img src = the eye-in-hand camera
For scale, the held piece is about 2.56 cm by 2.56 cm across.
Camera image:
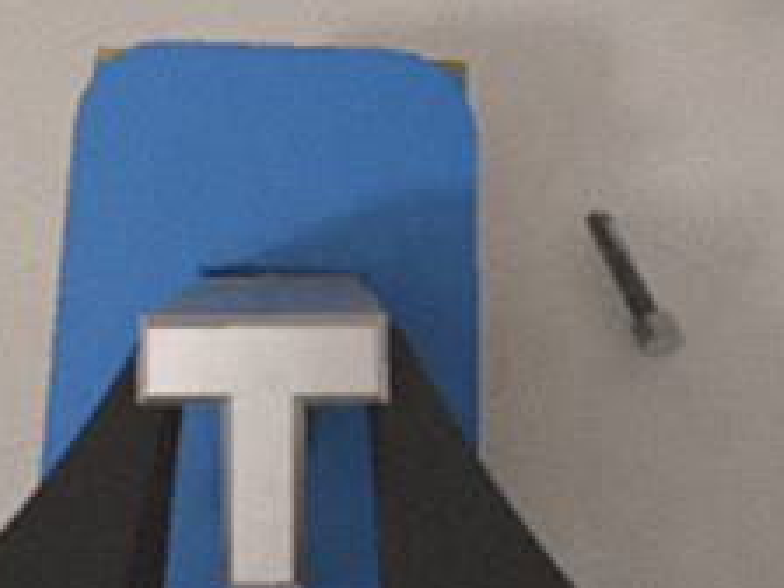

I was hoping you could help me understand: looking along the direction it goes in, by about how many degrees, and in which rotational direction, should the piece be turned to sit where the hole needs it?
3° clockwise
